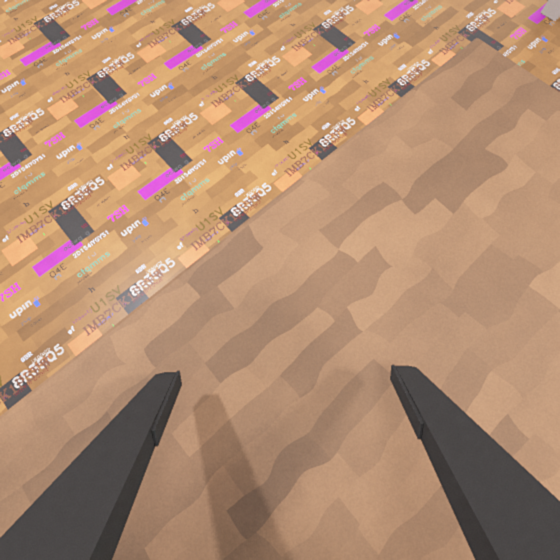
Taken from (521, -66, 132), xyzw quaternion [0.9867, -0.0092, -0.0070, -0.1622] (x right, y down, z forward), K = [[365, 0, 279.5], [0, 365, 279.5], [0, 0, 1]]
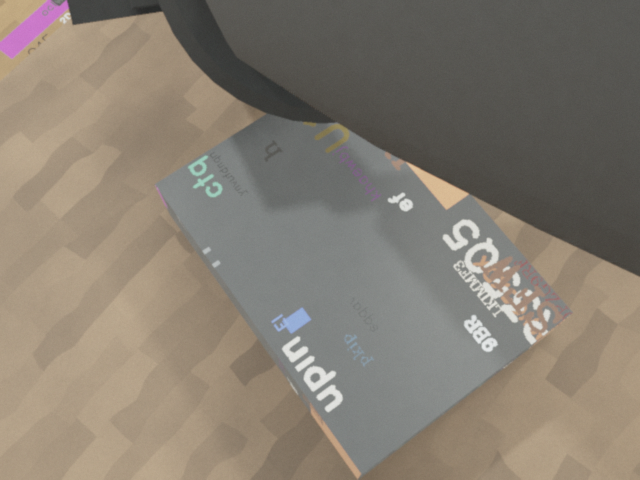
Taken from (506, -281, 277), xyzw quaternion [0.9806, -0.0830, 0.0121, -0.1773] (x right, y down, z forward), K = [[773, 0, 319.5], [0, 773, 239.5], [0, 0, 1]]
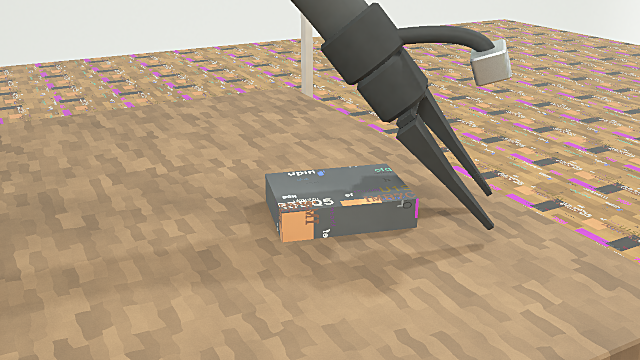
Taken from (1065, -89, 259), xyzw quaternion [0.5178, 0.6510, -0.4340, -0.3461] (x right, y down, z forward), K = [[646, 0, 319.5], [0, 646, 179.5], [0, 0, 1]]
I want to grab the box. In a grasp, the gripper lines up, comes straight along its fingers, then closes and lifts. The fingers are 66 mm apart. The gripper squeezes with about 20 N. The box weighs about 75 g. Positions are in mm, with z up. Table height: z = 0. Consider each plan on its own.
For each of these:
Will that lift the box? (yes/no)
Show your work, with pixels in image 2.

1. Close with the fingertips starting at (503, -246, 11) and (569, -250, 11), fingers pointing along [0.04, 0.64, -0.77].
Open fingertips: (297, 419) and (490, 399)
Their height above the table: 11 mm
Way in: clear.
The fingers overlap it by 25 mm from their tips.
They meet a corner or a slope.
That's too steep for friction to hold.
Answer: no

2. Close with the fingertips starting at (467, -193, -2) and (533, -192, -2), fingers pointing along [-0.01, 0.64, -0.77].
Open fingertips: (183, 298) and (355, 268)
Their height above the table: -2 mm
Way in: a finger hits the box at (377, 318).
Answer: no
